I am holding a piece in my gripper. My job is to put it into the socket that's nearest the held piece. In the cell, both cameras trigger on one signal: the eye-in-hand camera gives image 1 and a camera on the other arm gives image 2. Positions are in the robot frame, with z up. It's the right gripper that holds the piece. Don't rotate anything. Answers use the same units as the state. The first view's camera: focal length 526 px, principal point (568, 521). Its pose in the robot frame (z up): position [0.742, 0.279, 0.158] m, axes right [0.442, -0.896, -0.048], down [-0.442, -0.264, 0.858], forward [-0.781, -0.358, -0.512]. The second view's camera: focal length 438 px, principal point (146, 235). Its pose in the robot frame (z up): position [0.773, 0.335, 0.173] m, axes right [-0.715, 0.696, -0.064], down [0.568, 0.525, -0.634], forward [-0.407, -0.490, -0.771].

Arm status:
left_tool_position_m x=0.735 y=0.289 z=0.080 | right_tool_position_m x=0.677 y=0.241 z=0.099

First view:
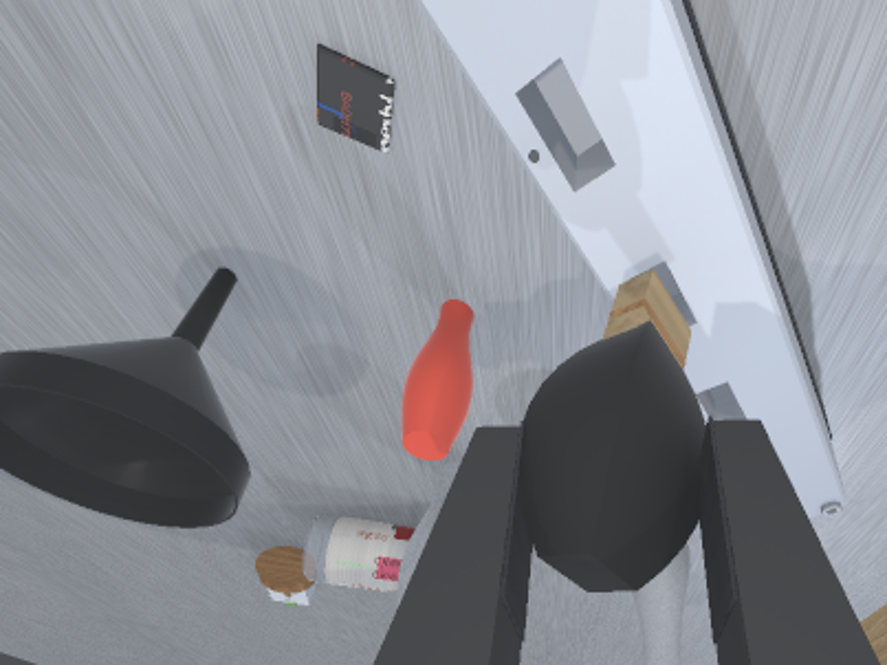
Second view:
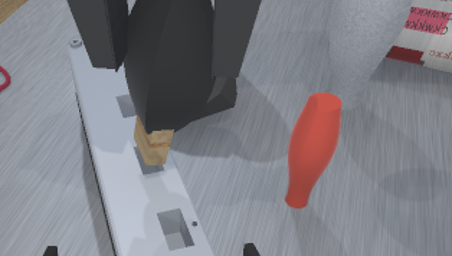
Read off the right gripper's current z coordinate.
0.099 m
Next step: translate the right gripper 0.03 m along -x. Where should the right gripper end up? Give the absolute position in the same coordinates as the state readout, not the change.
x=0.647 y=0.241 z=0.099
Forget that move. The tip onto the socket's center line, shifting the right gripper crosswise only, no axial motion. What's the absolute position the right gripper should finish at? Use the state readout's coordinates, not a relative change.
x=0.673 y=0.236 z=0.099
